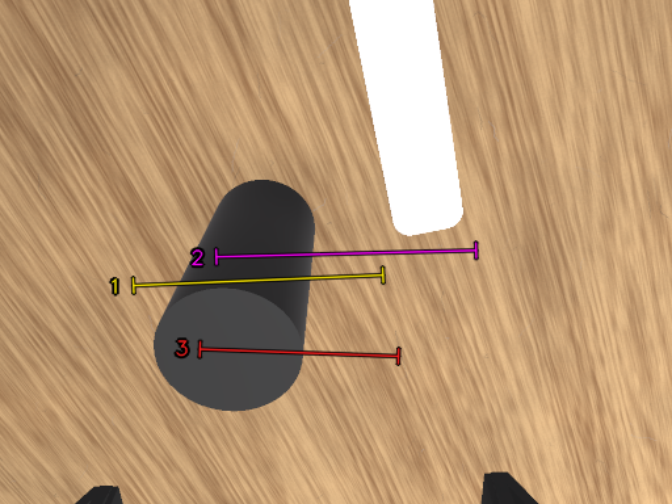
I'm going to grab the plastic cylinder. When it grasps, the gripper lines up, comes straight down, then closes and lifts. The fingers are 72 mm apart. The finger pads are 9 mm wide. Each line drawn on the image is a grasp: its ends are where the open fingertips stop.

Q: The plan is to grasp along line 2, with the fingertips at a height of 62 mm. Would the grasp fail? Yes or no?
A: Yes
